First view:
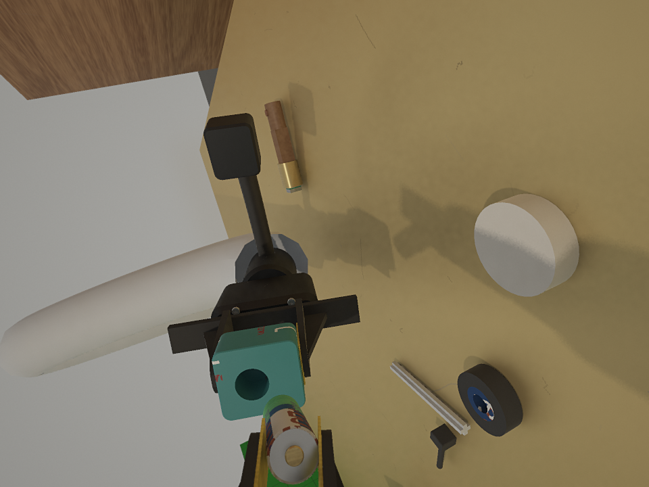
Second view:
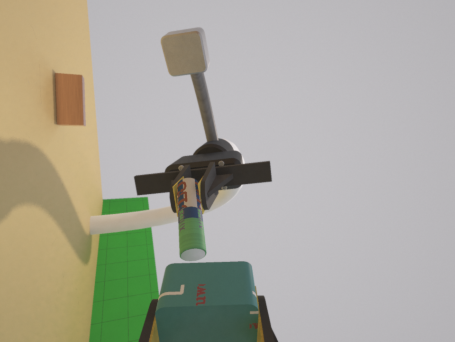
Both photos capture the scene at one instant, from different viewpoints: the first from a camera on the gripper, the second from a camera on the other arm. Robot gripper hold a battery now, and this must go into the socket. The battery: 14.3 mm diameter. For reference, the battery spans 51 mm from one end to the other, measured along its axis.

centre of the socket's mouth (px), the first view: (252, 384)
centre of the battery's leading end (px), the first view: (281, 414)
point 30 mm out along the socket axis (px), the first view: (245, 426)
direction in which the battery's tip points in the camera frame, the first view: [-0.17, 0.21, 0.96]
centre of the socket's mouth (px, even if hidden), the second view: (217, 291)
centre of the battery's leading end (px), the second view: (193, 255)
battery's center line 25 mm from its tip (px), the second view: (190, 216)
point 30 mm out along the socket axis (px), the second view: (217, 246)
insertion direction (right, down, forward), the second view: [0.04, 0.41, -0.91]
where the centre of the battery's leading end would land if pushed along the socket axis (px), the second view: (188, 293)
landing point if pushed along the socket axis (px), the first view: (281, 381)
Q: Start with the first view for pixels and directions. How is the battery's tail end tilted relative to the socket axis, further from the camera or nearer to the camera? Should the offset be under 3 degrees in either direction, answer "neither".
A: nearer
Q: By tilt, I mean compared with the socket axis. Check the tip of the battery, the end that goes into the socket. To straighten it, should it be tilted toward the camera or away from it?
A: Toward the camera
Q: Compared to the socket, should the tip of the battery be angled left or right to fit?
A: Right.
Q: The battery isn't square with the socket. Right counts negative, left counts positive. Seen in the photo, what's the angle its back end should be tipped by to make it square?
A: 2°
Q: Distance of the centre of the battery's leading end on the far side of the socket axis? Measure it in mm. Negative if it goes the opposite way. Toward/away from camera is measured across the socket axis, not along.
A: -2.0
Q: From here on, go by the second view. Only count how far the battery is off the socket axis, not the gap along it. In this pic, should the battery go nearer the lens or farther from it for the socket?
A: Nearer
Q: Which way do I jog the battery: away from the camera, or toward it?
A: toward
